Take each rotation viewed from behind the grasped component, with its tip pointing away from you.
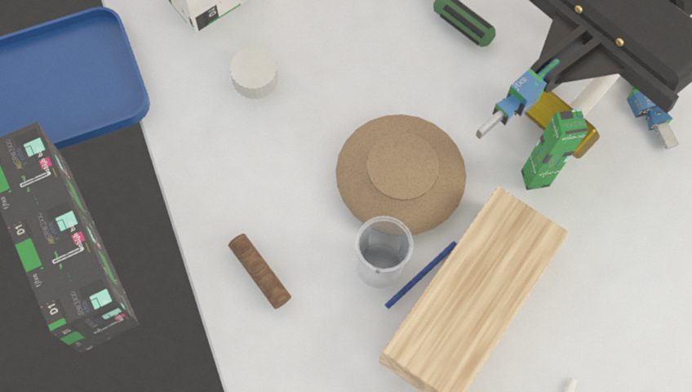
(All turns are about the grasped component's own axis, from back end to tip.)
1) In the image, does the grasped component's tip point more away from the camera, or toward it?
Toward
